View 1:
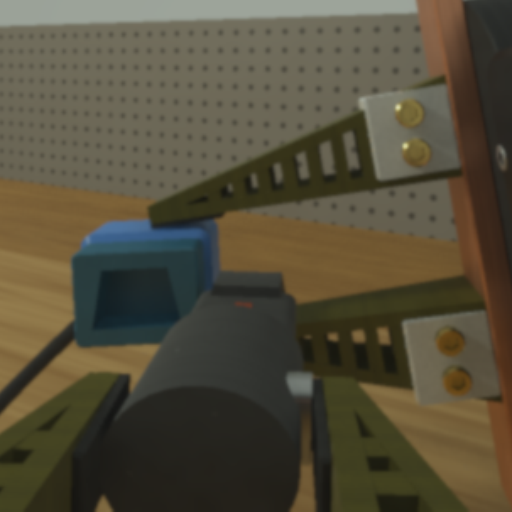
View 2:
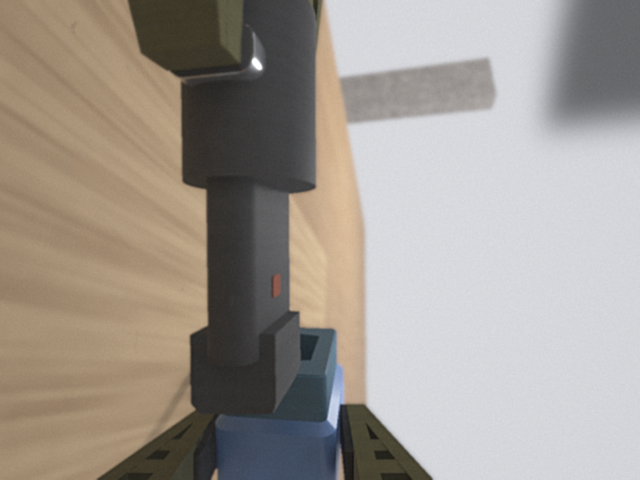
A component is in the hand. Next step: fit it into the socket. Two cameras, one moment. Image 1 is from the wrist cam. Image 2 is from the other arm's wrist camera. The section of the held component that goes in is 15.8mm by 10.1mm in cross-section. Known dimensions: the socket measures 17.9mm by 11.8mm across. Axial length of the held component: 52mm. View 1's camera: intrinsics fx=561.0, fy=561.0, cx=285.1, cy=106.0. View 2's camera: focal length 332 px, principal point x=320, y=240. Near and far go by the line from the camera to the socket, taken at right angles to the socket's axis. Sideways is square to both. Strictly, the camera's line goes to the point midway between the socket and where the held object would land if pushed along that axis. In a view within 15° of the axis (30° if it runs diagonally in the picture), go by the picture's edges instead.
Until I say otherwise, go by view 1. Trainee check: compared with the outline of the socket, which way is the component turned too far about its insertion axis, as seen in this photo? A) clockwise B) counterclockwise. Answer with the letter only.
A
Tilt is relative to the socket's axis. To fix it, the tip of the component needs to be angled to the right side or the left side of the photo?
It needs to be angled to the left side.
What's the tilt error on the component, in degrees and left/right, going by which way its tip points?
2° right
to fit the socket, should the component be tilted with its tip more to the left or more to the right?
left
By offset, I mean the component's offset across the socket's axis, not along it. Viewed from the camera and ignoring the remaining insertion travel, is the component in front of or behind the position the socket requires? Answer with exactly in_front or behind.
in_front
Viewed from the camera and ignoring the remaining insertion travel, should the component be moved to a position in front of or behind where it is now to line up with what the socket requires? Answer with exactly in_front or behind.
behind
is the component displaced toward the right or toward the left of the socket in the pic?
toward the right
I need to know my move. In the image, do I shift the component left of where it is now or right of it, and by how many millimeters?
Left of it, 20 mm
